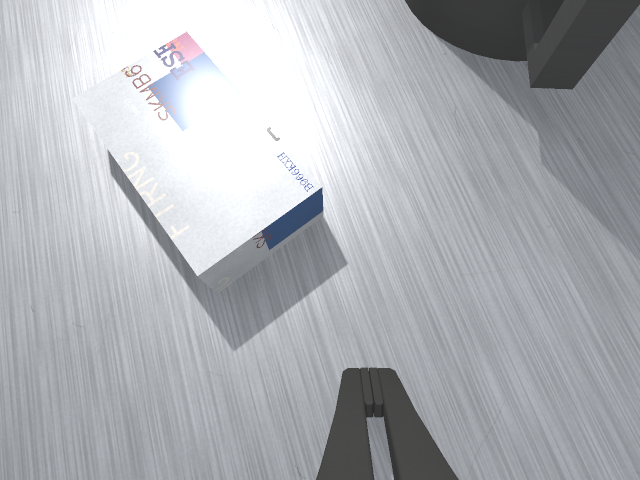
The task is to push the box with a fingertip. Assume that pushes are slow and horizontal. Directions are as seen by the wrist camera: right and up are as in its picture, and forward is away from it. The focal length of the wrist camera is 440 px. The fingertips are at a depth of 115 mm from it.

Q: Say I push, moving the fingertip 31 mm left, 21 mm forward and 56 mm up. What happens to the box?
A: It slides, and turns counterclockwise by about 10° (seen from above).
